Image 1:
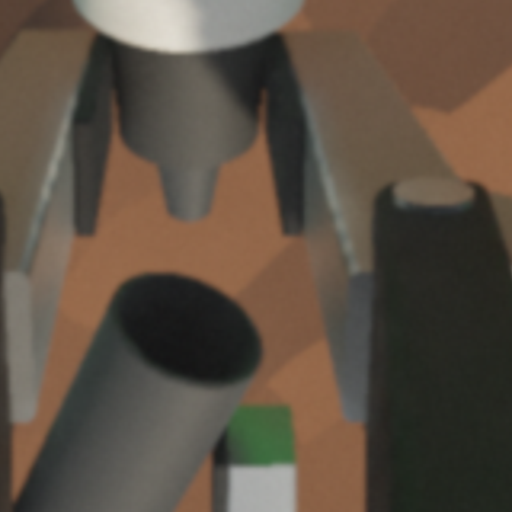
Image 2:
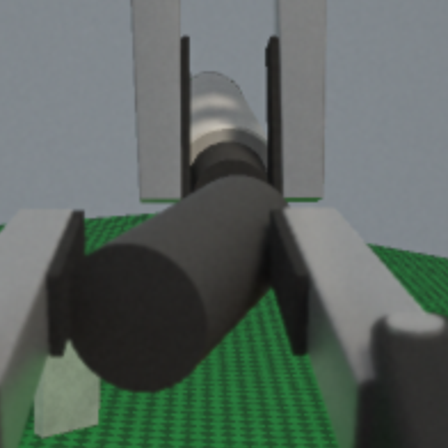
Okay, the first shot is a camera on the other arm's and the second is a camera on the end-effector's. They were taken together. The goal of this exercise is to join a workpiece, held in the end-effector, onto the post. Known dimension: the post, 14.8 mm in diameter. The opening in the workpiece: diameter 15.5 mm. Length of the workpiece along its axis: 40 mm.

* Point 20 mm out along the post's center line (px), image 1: x=188, y=353
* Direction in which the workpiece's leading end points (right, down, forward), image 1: [0.35, -0.84, -0.42]
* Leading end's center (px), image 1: x=188, y=326
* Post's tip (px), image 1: x=188, y=207
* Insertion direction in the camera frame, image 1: [0.00, -0.89, -0.45]
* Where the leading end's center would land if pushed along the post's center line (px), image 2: x=235, y=209
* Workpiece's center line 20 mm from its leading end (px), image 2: x=195, y=270
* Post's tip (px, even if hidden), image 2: x=235, y=210
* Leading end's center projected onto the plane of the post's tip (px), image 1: x=188, y=209
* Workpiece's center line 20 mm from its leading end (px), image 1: x=125, y=444
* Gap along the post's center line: 16 mm
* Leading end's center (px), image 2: x=241, y=233
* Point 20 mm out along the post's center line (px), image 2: x=243, y=243
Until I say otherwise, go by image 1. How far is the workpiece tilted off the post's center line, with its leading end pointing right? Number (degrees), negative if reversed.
20.8
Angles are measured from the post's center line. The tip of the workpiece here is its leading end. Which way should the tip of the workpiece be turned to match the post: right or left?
Left
